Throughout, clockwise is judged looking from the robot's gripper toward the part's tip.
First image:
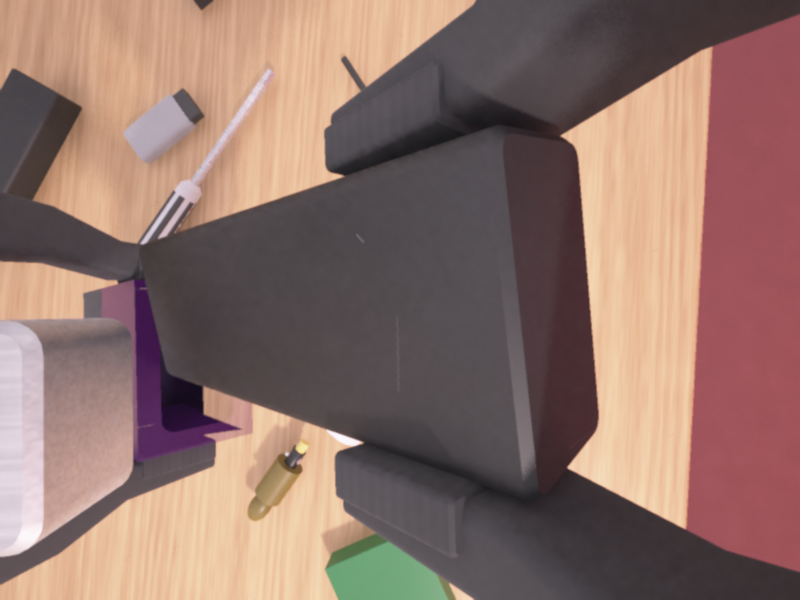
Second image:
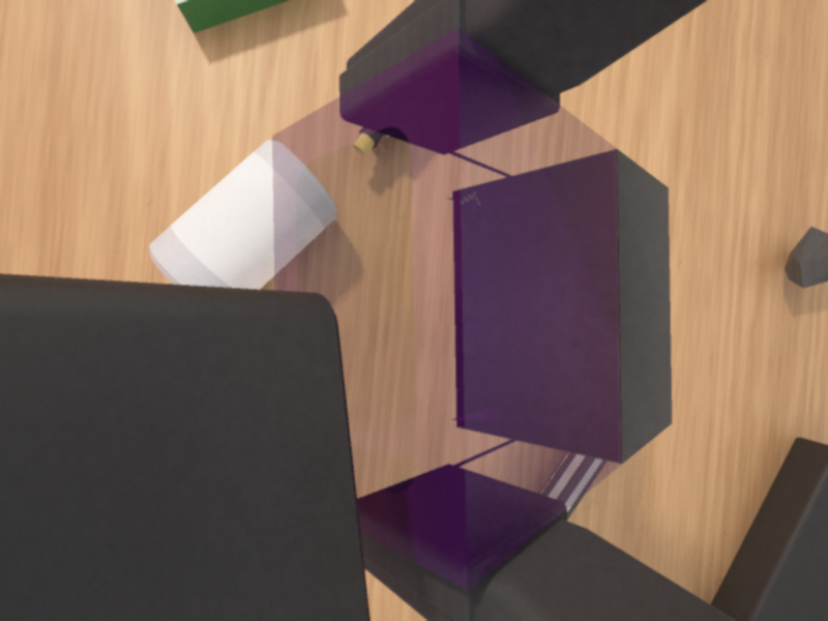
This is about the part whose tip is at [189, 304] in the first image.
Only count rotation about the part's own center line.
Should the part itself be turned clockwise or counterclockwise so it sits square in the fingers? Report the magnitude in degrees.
Clockwise, 11.3°

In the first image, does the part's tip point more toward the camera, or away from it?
Away

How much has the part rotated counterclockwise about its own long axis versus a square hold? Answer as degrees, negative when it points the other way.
11.3
